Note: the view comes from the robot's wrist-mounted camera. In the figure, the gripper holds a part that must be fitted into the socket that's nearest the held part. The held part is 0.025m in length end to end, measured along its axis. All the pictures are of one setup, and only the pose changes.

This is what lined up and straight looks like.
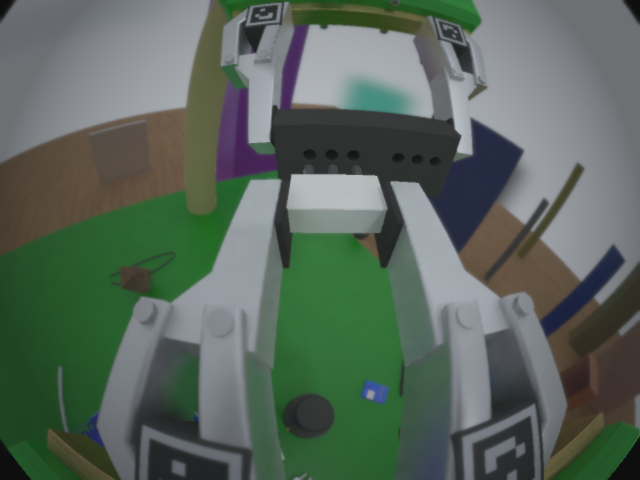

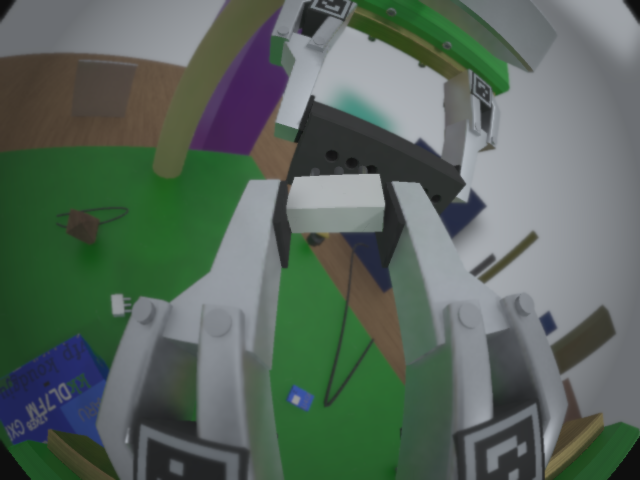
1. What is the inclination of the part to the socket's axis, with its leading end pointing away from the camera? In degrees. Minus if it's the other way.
2

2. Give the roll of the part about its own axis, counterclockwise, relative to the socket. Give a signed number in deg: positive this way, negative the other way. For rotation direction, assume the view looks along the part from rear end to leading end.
28

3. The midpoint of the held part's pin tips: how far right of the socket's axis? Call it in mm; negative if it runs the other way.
-5

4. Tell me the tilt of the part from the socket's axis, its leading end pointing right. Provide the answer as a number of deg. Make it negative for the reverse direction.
3

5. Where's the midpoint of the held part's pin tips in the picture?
(338, 170)

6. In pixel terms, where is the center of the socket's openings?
(351, 163)

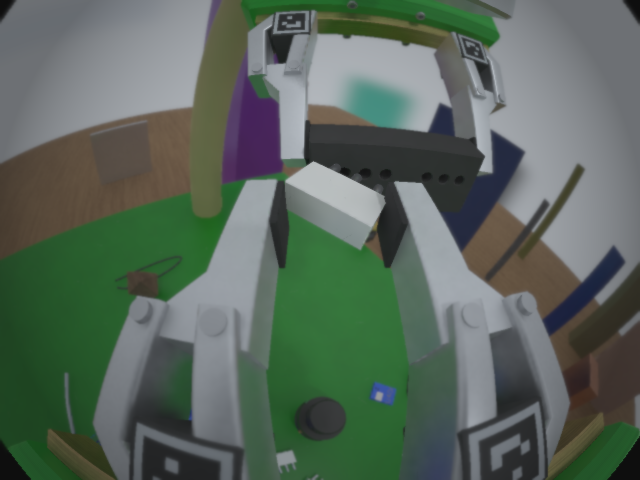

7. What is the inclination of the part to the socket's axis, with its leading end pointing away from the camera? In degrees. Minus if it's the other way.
17

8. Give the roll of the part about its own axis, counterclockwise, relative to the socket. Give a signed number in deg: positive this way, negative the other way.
-11

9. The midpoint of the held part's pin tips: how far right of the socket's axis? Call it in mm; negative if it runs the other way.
-3

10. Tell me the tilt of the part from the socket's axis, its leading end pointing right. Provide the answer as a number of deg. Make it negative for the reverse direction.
25

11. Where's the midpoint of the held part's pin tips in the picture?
(357, 177)

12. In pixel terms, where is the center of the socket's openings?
(365, 174)

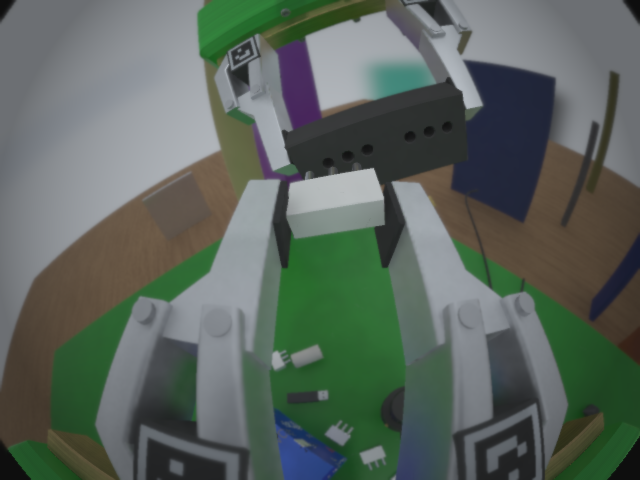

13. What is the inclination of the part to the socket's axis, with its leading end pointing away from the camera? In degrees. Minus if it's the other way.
2

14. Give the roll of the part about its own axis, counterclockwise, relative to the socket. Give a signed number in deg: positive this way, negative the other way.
-10

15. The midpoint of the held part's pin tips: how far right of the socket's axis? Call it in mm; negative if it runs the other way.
-6

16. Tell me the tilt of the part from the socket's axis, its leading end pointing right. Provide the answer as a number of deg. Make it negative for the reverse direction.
0

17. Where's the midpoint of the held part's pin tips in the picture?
(333, 170)

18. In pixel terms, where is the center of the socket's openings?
(347, 157)

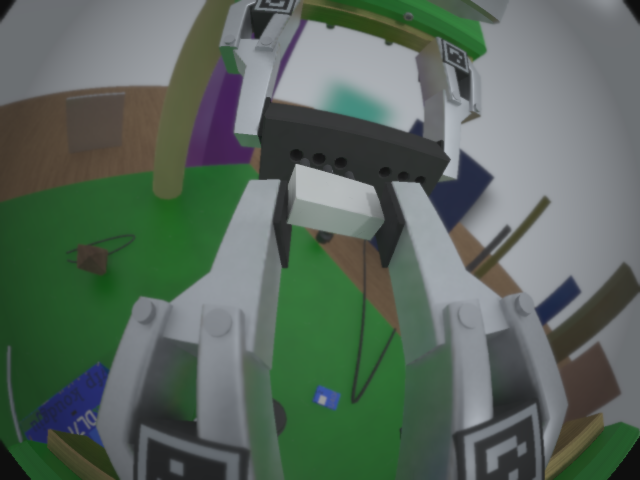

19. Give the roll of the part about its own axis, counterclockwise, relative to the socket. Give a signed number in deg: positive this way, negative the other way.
-9

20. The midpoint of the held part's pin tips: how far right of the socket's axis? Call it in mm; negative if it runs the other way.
3

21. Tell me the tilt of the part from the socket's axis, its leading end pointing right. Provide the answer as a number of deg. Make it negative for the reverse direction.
-3

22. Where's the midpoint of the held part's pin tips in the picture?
(327, 168)

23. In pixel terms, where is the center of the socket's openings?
(318, 159)

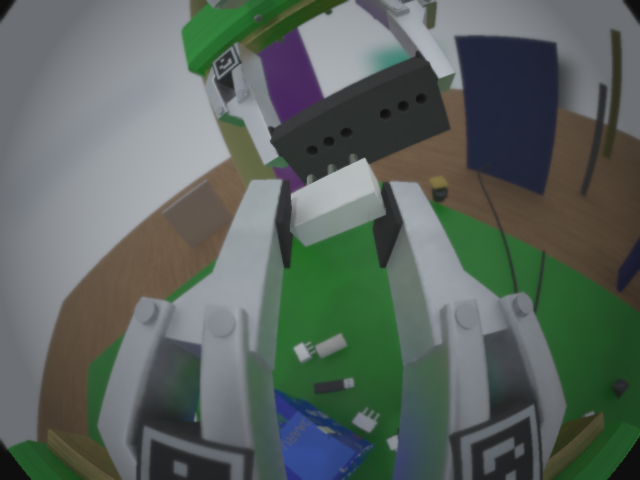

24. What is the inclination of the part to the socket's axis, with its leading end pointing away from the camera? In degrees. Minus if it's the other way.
0

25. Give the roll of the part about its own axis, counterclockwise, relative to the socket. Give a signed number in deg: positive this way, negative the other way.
0

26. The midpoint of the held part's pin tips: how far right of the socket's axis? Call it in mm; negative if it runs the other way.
0

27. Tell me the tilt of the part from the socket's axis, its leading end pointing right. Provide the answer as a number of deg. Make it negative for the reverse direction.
0

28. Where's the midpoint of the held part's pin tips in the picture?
(331, 168)

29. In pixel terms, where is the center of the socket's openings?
(329, 142)

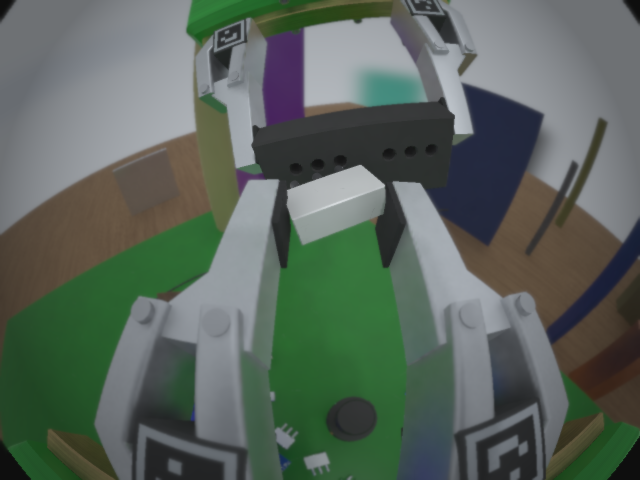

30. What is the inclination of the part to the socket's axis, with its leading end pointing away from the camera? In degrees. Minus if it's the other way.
11

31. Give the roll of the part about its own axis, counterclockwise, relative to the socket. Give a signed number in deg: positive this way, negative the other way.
0

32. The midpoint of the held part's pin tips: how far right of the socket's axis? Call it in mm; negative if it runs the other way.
0

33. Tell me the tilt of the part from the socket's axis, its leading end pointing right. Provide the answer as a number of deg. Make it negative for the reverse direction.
-16

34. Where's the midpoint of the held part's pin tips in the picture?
(316, 176)

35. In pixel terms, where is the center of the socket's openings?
(317, 165)

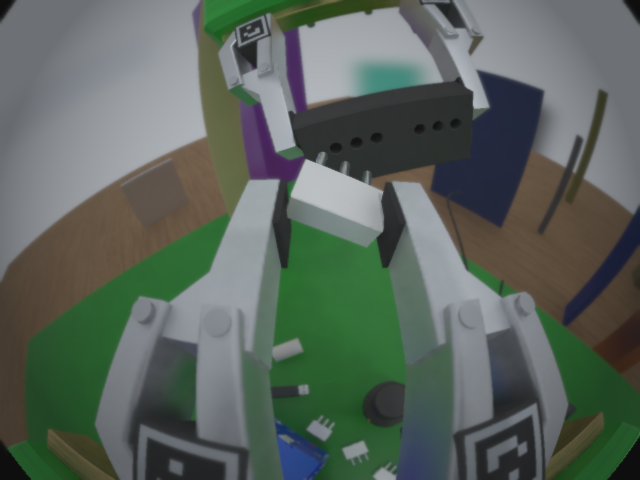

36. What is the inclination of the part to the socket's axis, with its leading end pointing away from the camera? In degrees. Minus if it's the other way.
-1

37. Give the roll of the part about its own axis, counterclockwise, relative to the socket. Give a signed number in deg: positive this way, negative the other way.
-36

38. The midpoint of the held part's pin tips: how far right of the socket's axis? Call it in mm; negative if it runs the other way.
-6

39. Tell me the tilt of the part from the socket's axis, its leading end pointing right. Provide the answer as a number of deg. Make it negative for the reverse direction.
15

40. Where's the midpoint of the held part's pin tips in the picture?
(345, 164)

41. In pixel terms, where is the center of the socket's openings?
(356, 143)
